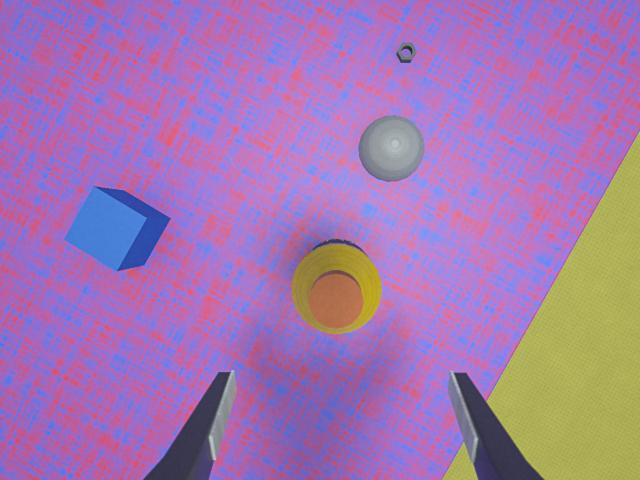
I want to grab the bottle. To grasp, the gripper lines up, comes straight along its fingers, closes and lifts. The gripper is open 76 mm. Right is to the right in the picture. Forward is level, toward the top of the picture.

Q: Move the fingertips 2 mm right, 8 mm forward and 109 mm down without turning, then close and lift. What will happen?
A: It's held firmly, and lifts cleanly.
